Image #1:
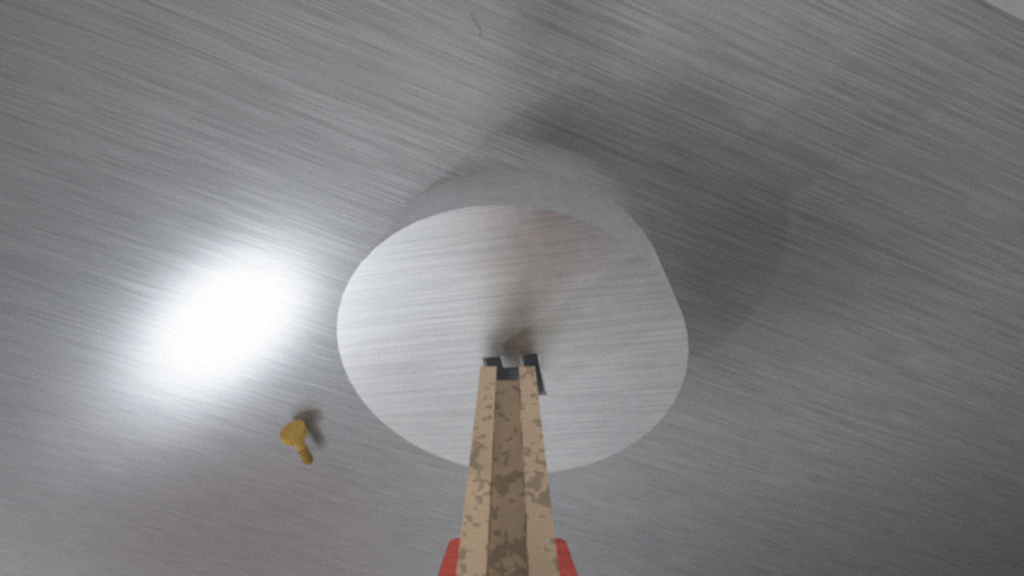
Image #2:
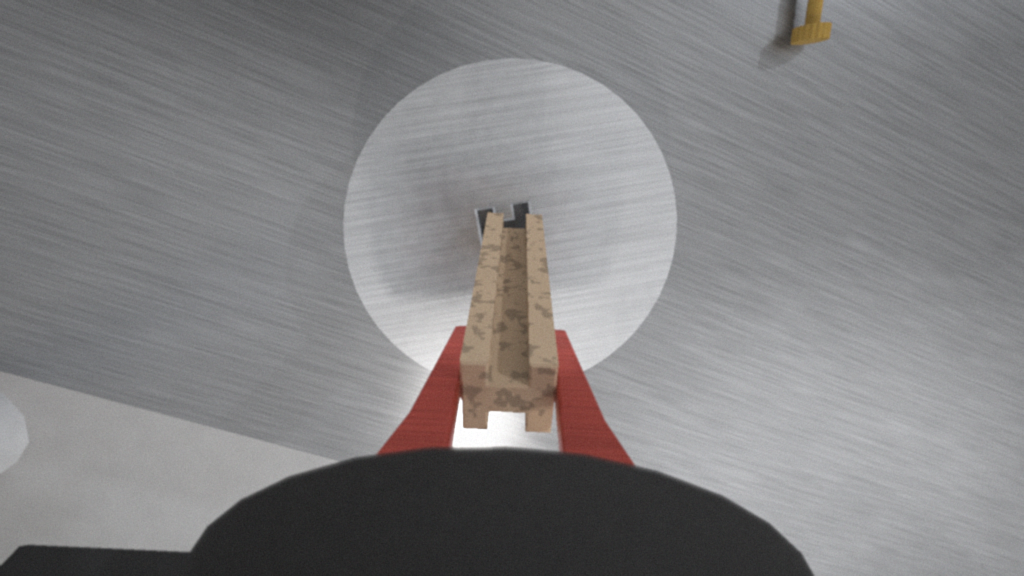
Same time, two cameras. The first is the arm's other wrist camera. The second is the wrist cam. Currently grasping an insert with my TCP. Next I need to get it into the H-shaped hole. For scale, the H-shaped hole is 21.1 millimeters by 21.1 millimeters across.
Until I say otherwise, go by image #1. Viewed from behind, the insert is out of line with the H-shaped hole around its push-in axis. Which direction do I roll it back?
Counterclockwise

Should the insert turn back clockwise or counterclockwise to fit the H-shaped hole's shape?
counterclockwise

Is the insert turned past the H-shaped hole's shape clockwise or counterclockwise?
clockwise

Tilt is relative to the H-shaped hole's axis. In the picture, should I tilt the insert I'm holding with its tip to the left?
No

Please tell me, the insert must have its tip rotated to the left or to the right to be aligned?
To the right.

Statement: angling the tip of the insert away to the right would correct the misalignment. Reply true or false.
true

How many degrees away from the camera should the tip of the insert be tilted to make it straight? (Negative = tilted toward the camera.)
-13°

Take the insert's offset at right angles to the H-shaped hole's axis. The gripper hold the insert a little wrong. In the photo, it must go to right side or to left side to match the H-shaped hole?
Right side

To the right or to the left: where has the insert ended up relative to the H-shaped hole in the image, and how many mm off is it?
To the left, 2.5 mm
